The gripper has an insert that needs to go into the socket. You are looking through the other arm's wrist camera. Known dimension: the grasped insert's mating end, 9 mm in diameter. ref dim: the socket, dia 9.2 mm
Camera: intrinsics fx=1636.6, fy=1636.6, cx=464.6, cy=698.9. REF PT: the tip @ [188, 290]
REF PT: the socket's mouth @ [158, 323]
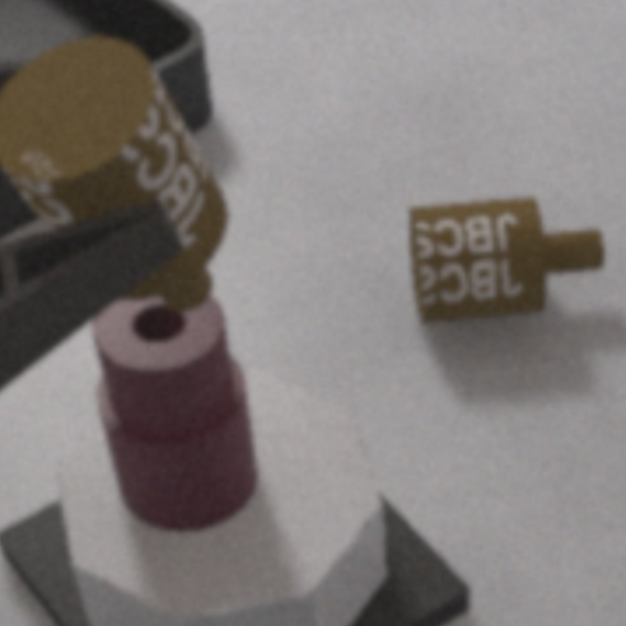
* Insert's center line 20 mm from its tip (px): [135, 208]
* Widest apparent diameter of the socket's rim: 56 px
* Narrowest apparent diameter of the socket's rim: 39 px
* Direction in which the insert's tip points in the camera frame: [0.24, 0.38, 0.89]
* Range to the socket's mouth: 28.2 cm
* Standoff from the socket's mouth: 9 mm
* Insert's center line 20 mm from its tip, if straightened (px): [171, 189]
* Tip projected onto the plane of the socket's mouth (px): [195, 331]
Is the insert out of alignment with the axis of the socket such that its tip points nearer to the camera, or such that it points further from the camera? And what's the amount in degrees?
6 degrees further
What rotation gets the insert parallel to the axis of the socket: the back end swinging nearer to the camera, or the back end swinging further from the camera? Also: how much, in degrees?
6 degrees further
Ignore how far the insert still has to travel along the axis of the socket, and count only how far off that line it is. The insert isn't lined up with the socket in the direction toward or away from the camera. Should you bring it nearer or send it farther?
Farther
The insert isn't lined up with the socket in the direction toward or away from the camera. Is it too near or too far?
Too near
